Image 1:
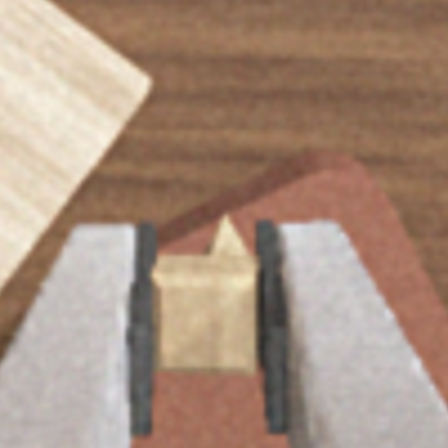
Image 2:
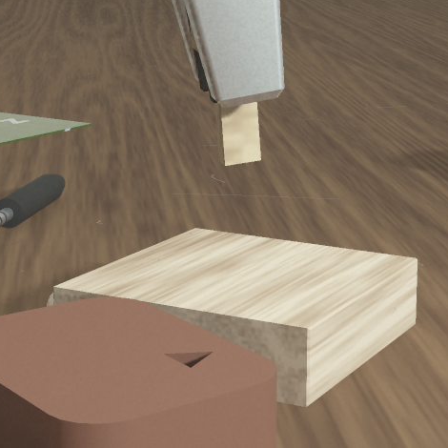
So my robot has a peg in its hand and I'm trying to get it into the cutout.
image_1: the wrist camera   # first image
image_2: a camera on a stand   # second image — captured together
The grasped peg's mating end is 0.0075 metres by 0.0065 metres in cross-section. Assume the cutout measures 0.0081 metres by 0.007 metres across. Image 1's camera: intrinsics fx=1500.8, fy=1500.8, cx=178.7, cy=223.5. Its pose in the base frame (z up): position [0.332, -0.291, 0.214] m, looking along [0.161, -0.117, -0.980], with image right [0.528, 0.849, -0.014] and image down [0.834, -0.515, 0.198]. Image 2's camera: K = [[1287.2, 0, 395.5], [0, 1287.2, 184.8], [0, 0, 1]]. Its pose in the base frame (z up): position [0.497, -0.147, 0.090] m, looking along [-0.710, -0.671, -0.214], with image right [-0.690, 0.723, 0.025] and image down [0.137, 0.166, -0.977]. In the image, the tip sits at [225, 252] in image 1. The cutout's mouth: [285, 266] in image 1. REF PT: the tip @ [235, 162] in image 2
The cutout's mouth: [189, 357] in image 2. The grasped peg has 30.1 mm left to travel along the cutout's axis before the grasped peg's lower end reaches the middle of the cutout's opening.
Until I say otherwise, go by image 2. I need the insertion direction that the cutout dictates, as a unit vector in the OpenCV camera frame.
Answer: [-0.03, 0.98, 0.21]
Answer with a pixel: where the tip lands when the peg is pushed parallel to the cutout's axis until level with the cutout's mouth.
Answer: [235, 337]
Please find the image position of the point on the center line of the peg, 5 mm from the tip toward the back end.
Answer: [232, 132]
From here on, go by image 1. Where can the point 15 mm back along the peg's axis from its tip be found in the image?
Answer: [213, 291]
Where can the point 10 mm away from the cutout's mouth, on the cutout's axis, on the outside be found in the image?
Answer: [289, 283]
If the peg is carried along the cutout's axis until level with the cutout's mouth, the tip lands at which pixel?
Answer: [221, 203]
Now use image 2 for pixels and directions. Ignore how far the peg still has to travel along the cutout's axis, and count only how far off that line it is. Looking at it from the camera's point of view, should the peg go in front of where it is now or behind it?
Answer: front
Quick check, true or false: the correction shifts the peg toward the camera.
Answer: True
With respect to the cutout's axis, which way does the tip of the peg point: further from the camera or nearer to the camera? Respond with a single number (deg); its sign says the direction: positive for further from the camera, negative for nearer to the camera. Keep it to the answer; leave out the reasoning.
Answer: -5
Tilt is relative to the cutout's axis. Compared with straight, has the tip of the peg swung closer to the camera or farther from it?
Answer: closer
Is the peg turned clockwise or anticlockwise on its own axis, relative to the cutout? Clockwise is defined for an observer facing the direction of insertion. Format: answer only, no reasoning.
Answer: Clockwise
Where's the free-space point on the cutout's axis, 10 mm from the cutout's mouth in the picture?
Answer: [188, 298]
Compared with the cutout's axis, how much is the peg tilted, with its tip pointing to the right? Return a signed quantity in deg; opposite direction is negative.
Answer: 4
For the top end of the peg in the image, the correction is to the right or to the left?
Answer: right
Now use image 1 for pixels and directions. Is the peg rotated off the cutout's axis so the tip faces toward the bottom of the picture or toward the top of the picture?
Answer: Up
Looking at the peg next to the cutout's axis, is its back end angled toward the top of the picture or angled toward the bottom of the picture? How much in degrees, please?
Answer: 3° down
